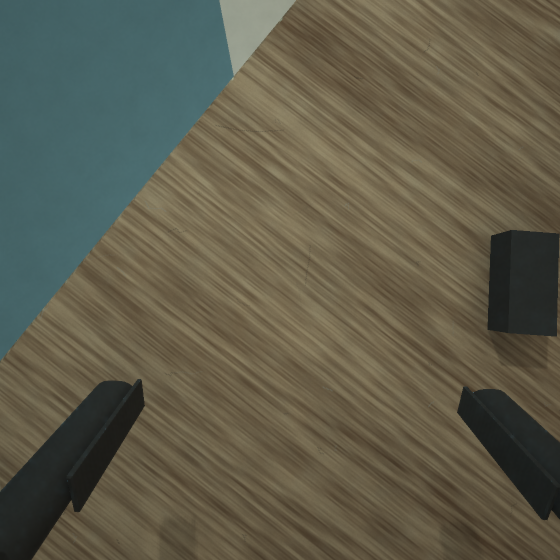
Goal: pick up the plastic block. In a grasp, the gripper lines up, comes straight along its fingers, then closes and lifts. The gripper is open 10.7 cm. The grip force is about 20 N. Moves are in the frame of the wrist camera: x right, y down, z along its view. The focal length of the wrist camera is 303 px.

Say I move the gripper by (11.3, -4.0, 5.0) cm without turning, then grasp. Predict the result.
It's held firmly, and lifts cleanly.

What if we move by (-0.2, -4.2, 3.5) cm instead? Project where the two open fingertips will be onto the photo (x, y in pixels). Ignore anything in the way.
(175, 269) and (410, 276)

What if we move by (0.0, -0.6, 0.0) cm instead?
(143, 374) and (459, 381)

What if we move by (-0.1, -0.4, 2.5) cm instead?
(168, 361) and (422, 366)
